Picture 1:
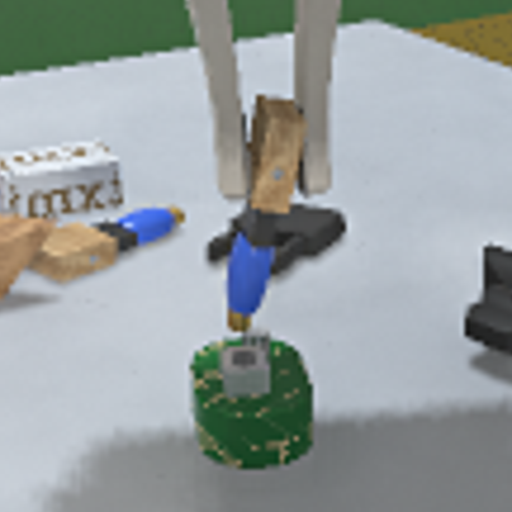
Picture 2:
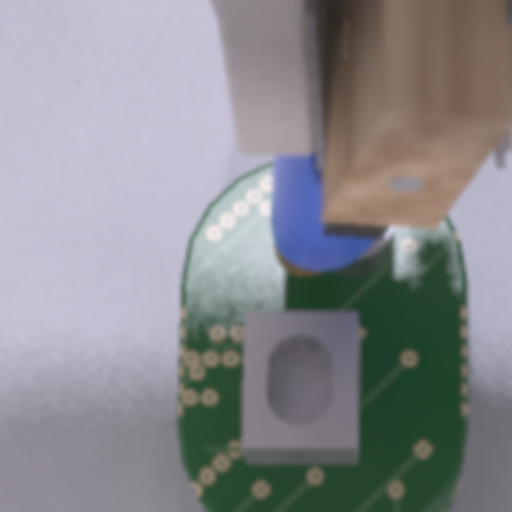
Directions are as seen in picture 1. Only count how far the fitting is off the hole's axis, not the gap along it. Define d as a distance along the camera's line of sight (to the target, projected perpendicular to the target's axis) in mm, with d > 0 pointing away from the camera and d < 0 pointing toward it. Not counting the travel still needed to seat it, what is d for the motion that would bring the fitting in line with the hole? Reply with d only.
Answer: -12.1

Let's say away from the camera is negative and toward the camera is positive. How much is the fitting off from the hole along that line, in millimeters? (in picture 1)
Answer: -12.1 mm

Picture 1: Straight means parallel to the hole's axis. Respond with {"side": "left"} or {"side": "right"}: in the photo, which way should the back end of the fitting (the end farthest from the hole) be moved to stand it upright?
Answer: {"side": "left"}

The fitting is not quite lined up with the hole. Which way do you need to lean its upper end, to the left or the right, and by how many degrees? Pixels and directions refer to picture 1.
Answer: To the left, 13°

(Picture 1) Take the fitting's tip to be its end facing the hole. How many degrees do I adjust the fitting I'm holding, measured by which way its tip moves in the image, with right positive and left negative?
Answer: 13°

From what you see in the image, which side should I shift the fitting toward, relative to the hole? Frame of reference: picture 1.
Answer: The right

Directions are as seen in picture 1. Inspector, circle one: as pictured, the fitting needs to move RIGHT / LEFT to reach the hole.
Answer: Right

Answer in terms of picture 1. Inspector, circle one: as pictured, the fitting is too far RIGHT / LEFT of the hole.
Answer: Left

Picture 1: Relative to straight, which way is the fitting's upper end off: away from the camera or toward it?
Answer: Its upper end is off away from the camera.

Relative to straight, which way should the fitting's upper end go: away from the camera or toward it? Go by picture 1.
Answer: Its upper end should go toward the camera.

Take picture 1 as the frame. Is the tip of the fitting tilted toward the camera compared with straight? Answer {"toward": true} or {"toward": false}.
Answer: {"toward": true}
